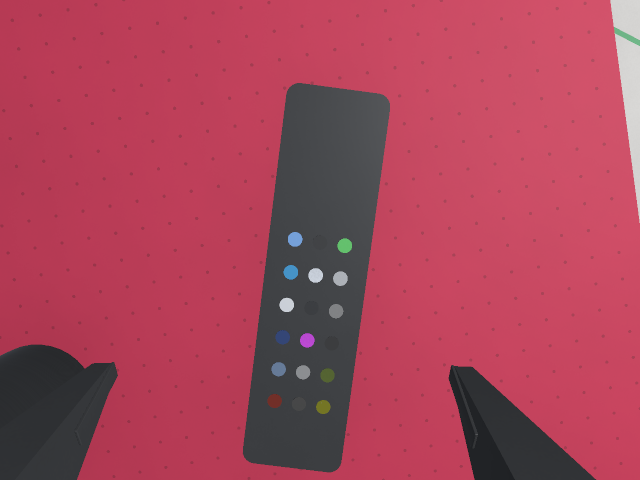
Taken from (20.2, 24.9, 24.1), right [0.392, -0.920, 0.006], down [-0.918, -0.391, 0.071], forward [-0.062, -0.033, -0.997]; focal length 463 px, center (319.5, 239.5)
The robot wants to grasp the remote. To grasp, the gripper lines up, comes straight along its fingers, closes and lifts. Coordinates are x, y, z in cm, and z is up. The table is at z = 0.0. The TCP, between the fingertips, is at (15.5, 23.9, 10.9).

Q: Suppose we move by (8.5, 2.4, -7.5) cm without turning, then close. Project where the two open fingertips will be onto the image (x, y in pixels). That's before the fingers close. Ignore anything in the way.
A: (210, 113) and (431, 116)

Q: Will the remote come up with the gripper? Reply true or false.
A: false
